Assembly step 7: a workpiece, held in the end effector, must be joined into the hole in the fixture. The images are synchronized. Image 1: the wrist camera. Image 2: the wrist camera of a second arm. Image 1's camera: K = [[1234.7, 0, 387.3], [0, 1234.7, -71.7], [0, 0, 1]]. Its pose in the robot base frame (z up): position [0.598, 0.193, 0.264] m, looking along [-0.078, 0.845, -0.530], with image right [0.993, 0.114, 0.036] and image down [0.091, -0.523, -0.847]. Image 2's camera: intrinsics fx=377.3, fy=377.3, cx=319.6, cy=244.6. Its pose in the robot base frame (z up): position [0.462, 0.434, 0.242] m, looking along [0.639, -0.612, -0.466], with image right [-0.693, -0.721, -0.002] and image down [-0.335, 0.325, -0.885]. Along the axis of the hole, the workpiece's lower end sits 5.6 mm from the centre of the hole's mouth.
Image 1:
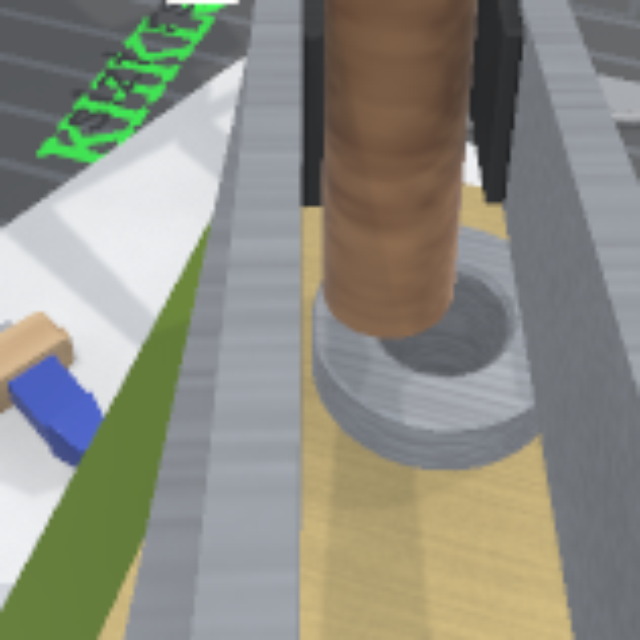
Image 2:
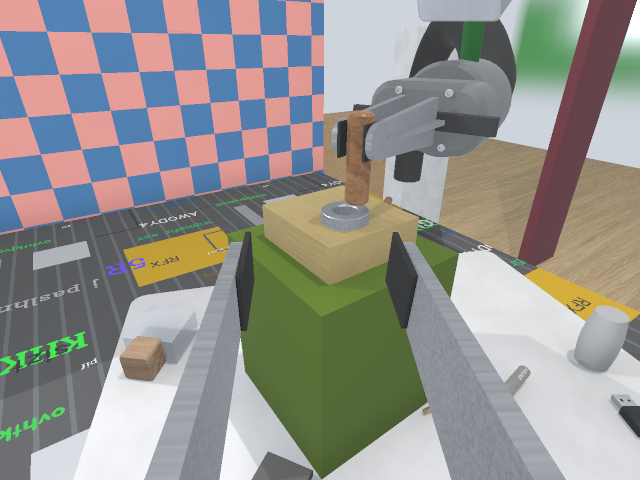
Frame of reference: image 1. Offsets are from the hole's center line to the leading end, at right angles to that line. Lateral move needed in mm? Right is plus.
6 mm
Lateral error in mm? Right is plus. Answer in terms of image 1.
-6 mm
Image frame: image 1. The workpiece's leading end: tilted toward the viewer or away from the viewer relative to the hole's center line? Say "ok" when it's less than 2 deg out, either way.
ok
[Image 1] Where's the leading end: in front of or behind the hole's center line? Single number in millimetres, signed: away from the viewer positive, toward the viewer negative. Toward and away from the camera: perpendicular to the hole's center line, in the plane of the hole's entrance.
-3
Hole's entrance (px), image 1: (441, 315)
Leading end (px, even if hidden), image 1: (387, 293)
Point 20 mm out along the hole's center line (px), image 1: (453, 177)
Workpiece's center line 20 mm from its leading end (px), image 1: (393, 149)
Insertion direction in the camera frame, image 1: [-0.04, 0.85, 0.53]
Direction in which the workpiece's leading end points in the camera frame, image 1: [-0.03, 0.84, 0.54]
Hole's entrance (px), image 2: (345, 209)
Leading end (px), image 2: (356, 202)
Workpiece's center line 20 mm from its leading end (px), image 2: (358, 167)
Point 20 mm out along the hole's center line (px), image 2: (346, 176)
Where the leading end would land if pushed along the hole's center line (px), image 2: (355, 211)
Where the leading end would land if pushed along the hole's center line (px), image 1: (385, 330)
